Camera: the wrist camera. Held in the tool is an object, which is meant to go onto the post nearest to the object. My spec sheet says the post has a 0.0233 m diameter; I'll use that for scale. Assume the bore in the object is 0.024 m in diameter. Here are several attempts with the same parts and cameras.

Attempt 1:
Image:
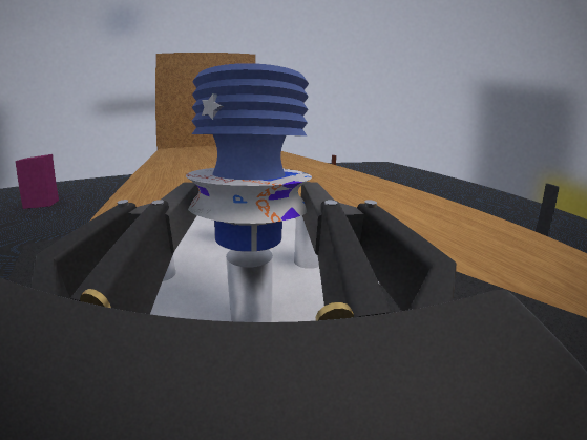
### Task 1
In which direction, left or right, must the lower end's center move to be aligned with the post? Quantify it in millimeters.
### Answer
Right, 0.3 mm

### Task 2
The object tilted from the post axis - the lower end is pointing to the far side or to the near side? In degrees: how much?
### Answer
Near side, 2°

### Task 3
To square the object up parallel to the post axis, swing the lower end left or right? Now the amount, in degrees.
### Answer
Right, 1°
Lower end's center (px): (248, 238)
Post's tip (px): (249, 255)
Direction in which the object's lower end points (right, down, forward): [-0.02, 0.98, 0.22]

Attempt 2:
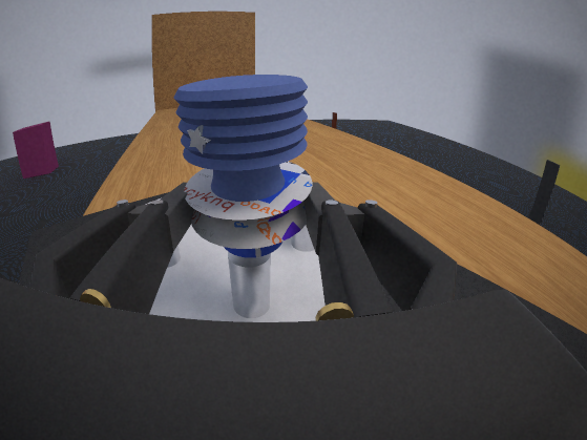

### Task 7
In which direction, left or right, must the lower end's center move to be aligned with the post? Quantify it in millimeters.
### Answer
Left, 2.1 mm

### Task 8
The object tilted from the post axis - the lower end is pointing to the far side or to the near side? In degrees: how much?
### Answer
Far side, 6°

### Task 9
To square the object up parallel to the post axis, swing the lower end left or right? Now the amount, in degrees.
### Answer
Left, 3°
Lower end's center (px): (252, 236)
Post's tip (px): (249, 253)
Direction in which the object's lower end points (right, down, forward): [0.04, 0.86, 0.51]

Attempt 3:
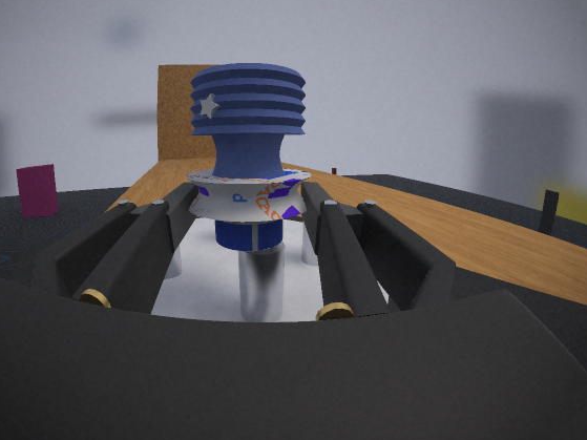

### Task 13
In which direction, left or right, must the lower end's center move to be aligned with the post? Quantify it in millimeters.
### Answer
Right, 5.9 mm

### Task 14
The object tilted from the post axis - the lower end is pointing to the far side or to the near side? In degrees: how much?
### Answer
0°

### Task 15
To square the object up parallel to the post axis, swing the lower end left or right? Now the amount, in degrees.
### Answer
0°
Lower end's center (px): (249, 238)
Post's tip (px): (261, 244)
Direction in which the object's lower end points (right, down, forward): [0.00, 0.98, 0.20]

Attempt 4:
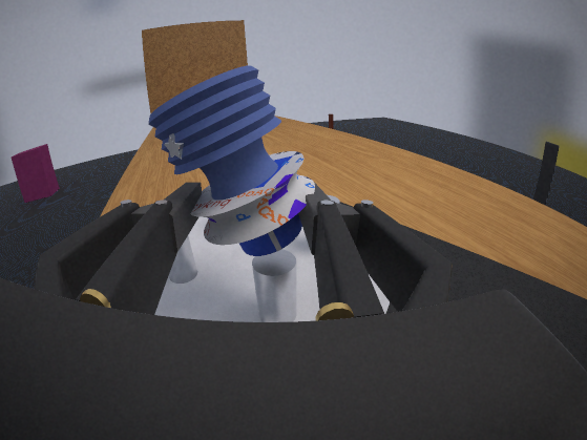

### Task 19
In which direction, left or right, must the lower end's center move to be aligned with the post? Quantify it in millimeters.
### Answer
Right, 0.1 mm

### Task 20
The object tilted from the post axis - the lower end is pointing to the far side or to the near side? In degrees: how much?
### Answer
Near side, 1°

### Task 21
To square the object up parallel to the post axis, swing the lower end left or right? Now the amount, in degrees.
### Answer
Left, 20°
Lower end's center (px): (271, 234)
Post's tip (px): (274, 261)
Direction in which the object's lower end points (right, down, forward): [0.40, 0.84, 0.35]

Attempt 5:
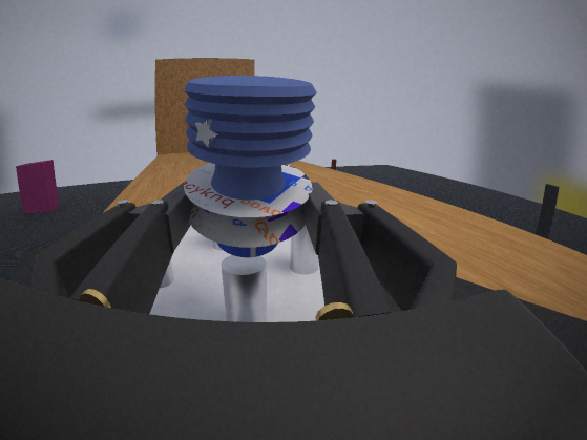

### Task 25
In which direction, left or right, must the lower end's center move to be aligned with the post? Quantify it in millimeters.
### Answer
Left, 2.6 mm

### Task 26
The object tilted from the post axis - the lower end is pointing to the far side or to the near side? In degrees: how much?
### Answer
Far side, 16°

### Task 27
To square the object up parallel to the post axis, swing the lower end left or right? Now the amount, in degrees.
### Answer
Right, 2°
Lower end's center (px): (247, 236)
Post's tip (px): (243, 263)
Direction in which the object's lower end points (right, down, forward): [-0.05, 0.87, 0.49]

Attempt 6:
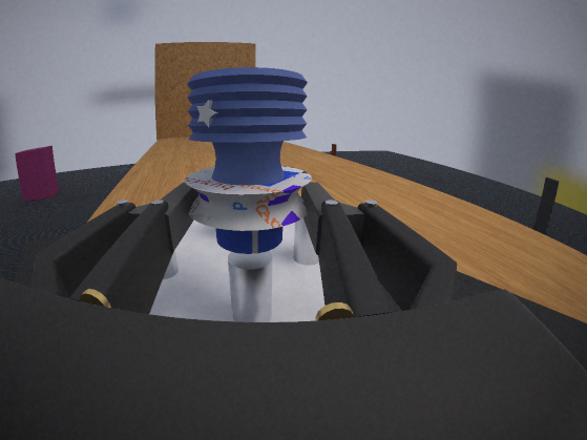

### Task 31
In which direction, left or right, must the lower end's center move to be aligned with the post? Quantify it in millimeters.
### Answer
0.0 mm

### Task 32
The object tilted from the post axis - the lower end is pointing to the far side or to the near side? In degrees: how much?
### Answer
0°

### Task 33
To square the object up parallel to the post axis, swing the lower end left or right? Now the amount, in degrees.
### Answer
0°
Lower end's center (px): (249, 237)
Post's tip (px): (250, 257)
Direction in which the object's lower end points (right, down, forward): [0.00, 0.95, 0.30]

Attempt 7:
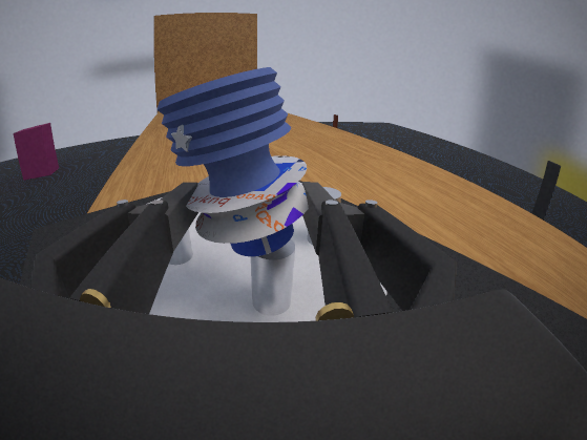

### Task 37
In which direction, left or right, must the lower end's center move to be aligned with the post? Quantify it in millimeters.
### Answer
Right, 5.4 mm

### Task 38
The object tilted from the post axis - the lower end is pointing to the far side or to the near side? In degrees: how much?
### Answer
Far side, 1°

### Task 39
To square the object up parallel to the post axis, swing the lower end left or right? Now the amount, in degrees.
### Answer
Left, 15°
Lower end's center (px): (262, 236)
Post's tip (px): (272, 245)
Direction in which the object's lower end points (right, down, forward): [0.25, 0.88, 0.40]
